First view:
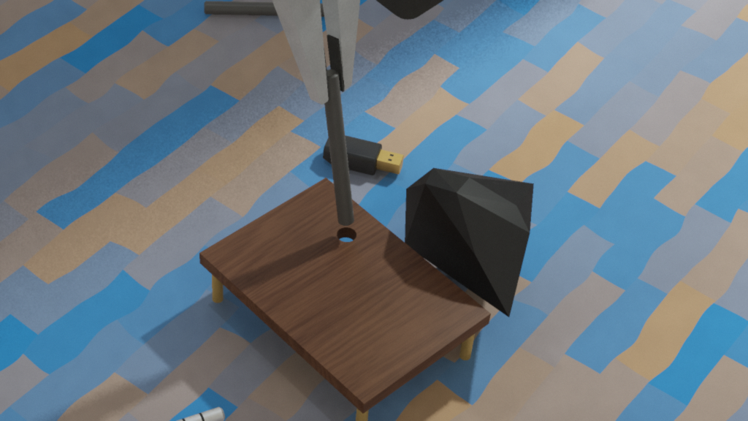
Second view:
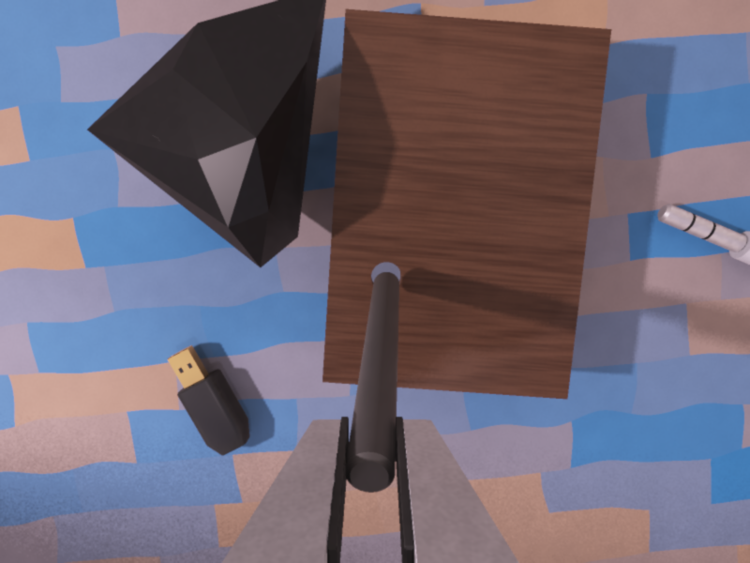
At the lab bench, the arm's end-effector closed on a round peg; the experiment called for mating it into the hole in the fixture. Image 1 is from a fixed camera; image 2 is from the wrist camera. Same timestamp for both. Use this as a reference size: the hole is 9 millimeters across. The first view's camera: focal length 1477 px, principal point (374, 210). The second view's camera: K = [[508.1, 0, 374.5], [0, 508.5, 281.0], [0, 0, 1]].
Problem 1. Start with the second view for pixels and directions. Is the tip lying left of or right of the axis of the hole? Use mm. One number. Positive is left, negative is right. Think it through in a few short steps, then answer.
Tip at (386, 283), hole at (386, 277)
Gap along the axis ≈ 7.3 mm
Pushed straight in, it lands at (386, 280)
Its miss has a component of 0.4 px left
Scale that way ≈ 3.4 px/mm
Offset = 0.4 / 3.4 = 0.1 mm
So: 0.1
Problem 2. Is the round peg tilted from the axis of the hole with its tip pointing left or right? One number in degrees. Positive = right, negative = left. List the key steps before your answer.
Tip at (386, 283)
50 mm back along its center line: (378, 379)
If it were straight, that would be at (392, 314)
The difference has a component of 14.4 px left
At about 5.39 px/mm, that's 14.4 / 5.39 = 2.7 mm
Its tail end leans asin(2.7 / 50) = 3° that way, so its tip points right
So: 3
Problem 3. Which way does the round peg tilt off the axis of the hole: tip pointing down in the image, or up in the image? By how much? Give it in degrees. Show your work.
Tip at (386, 283)
50 mm back along its center line: (378, 379)
If it were straight, that would be at (392, 314)
The difference has a component of 66.4 px down in the image
At about 5.28 px/mm, that's 66.4 / 5.28 = 12.6 mm
Its tail end leans asin(12.6 / 50) = 15° that way, so its tip points up in the image
So: 15° up
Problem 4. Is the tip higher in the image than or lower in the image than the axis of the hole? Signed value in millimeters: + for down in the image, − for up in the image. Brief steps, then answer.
Tip at (386, 283), hole at (386, 277)
Gap along the axis ≈ 7.3 mm
Pushed straight in, it lands at (386, 280)
Its miss has a component of 2.7 px down in the image
Scale that way ≈ 3.38 px/mm
Offset = 2.7 / 3.38 = 0.8 mm
So: 0.8
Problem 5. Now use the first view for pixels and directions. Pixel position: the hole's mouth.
(346, 234)
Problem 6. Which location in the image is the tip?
(346, 222)
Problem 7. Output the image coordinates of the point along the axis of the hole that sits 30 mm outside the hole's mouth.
(350, 187)
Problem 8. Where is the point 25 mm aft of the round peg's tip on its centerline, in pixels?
(341, 175)
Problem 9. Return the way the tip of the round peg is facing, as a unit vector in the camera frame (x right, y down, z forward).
[0.08, 0.83, 0.55]
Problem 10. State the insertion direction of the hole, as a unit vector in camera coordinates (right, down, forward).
[-0.07, 0.69, 0.72]
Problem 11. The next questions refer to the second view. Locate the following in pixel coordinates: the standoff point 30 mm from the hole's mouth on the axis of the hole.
(389, 290)
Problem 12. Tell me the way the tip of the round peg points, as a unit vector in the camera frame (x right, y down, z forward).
[0.05, -0.36, 0.93]
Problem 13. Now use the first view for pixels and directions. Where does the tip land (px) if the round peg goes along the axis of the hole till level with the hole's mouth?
(345, 233)
